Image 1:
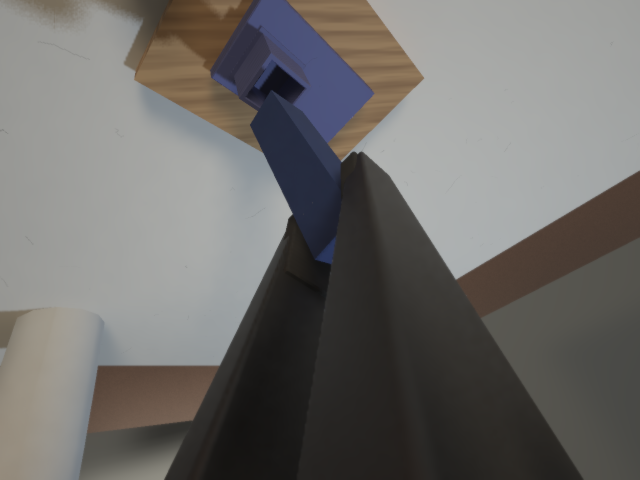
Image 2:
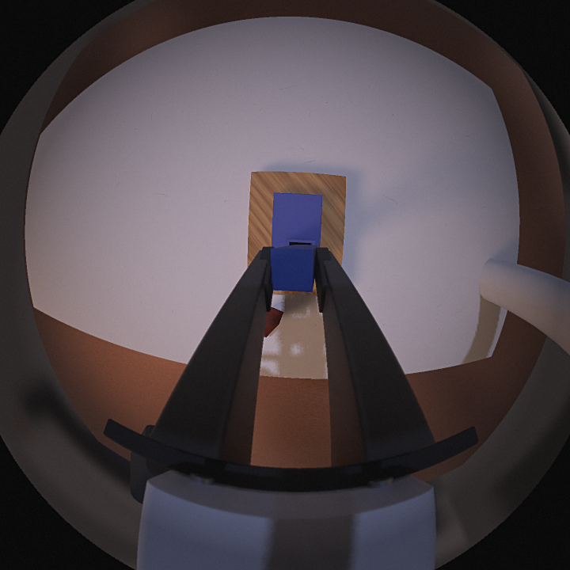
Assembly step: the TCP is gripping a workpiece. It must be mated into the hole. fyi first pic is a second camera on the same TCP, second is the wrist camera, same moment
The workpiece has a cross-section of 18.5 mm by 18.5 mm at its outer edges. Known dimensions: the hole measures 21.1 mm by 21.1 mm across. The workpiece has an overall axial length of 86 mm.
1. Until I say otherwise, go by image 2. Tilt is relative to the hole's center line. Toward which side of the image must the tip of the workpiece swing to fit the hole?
Left
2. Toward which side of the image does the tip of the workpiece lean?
Right
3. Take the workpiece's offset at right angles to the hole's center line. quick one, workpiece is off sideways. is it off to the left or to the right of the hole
to the right
